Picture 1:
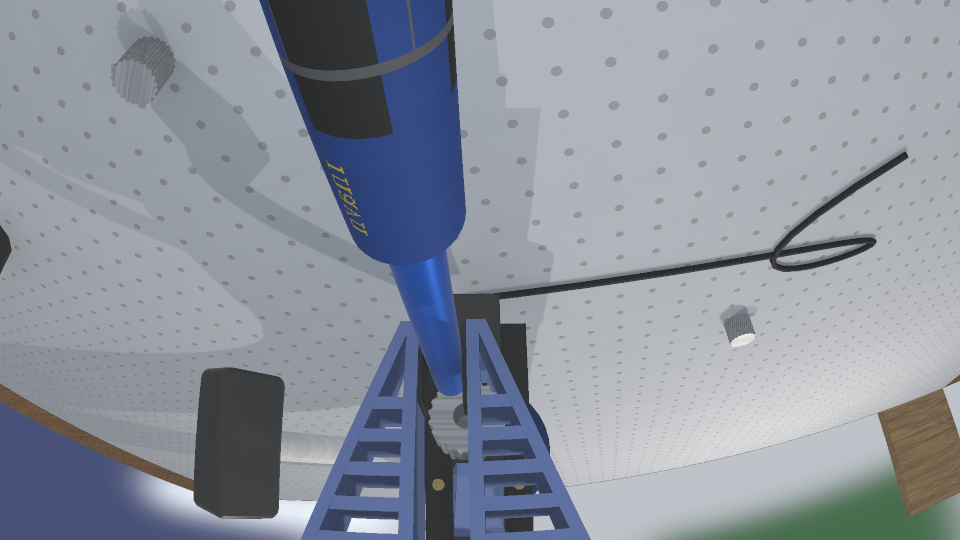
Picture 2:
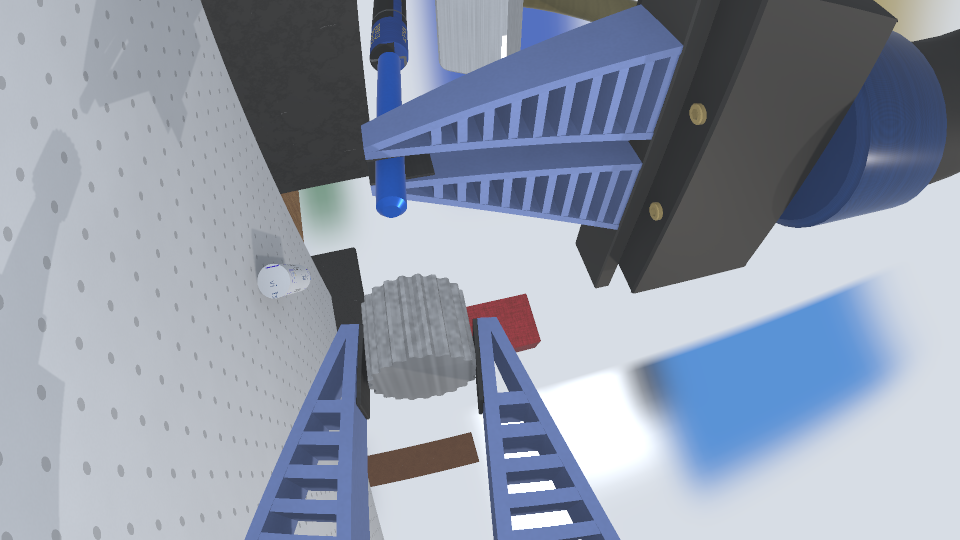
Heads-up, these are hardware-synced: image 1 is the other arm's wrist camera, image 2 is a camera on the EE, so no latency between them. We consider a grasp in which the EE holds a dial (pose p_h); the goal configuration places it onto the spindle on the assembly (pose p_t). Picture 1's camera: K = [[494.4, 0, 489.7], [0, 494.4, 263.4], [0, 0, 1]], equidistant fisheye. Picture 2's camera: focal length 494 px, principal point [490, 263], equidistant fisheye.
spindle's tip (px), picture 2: [391, 211]
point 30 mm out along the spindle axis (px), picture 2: [398, 340]
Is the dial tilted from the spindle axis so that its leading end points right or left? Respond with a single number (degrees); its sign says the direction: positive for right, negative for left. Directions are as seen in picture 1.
0
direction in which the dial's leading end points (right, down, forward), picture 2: [-0.20, -0.80, 0.56]
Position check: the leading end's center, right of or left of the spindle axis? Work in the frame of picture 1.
right
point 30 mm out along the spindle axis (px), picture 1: [459, 411]
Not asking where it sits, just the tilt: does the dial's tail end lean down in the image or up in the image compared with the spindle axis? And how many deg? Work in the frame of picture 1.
3° down
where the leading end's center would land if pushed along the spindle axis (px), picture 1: [462, 395]
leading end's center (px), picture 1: [466, 415]
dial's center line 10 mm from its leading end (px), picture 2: [419, 350]
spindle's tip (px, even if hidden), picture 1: [451, 382]
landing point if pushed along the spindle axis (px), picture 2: [406, 217]
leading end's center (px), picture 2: [412, 303]
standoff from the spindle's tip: 21.5 mm
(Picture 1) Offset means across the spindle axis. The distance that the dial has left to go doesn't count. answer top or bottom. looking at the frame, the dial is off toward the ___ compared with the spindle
bottom
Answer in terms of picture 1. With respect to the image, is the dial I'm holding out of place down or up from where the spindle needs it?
down
